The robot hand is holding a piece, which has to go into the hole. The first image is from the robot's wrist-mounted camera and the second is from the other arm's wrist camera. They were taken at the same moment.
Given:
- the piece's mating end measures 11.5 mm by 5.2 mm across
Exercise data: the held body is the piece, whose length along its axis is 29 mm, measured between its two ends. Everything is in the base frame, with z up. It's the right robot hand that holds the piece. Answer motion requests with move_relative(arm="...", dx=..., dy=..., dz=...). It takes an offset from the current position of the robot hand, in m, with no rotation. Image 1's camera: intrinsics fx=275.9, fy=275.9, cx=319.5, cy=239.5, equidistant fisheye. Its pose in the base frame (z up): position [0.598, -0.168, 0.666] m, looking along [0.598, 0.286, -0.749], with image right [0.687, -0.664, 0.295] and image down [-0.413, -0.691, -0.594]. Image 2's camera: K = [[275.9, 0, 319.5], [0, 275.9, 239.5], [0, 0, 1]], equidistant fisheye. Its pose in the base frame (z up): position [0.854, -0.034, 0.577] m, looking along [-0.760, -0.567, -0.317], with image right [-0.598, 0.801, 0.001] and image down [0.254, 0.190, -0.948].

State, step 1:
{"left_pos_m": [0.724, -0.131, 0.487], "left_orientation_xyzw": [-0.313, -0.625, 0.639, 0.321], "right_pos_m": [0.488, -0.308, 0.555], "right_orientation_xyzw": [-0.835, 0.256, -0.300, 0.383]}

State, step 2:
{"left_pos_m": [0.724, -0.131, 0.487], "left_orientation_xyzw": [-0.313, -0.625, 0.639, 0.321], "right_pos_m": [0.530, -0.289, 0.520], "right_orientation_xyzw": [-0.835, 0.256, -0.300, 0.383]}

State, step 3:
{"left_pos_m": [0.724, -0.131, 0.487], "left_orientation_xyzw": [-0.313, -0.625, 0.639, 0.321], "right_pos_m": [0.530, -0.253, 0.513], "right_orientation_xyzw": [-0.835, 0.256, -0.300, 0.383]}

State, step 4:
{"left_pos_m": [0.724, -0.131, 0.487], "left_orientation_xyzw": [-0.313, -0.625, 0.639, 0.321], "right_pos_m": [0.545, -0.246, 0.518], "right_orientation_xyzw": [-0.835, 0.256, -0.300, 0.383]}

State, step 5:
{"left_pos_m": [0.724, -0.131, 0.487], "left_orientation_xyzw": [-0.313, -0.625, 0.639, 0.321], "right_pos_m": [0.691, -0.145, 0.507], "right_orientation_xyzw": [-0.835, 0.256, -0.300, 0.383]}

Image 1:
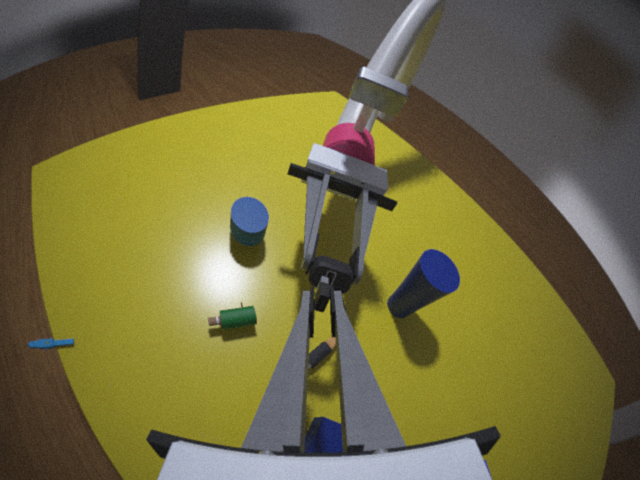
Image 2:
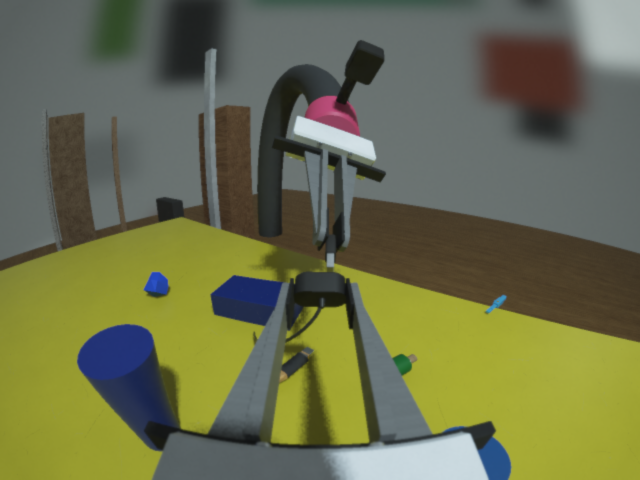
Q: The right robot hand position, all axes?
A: [0.691, -0.145, 0.507]
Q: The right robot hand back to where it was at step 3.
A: move_relative(arm="right", dx=-0.161, dy=-0.108, dz=0.006)
